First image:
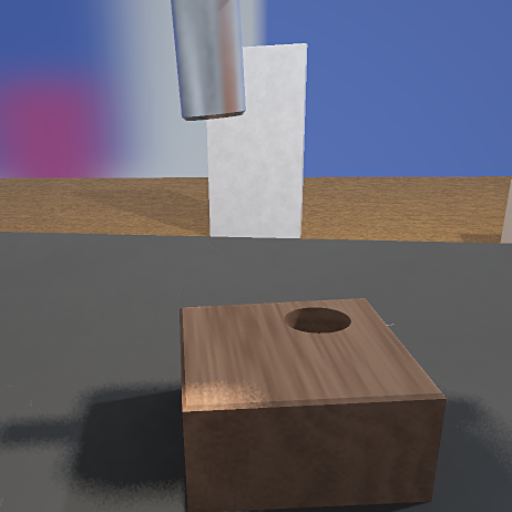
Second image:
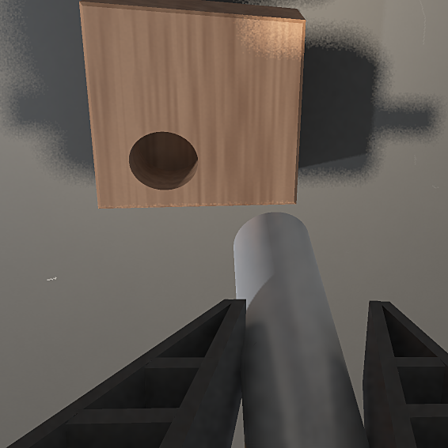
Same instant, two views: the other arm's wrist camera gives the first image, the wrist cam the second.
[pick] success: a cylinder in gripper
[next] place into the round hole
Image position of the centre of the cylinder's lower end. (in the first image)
(214, 117)

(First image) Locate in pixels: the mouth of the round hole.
(317, 319)

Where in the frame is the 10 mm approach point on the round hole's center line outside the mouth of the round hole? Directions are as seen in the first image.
(318, 281)

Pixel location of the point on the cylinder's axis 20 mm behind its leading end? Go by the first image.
(205, 9)

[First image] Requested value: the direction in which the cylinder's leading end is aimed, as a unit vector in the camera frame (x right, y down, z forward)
[0.10, 0.93, 0.36]

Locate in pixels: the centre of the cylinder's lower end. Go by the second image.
(271, 241)

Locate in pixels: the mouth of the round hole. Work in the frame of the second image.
(164, 161)

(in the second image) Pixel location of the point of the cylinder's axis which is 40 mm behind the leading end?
(305, 436)

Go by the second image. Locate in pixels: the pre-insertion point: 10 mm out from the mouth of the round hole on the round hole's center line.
(158, 177)

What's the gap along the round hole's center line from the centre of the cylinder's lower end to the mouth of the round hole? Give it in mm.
48.5 mm

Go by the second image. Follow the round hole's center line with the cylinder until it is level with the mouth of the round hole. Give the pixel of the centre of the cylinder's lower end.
(263, 146)

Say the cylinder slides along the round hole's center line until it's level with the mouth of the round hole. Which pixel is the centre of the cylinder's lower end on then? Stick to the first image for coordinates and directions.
(219, 332)

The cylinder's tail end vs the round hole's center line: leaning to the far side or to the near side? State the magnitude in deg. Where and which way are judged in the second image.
Far side, 2°

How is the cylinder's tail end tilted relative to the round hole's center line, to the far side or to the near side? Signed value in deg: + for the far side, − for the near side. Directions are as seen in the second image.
2

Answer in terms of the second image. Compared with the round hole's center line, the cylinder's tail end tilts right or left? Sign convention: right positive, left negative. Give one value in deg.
3

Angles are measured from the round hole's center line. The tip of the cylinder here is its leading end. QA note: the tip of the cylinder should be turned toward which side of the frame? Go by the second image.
Right

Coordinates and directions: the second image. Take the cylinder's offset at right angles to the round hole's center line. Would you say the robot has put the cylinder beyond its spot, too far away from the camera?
No

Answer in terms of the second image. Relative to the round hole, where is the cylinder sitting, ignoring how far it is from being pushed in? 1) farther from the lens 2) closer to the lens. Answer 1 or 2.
2

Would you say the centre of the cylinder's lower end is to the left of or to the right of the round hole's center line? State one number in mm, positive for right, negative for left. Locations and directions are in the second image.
23.5

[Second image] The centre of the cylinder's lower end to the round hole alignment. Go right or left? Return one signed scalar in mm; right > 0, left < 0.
-23.5
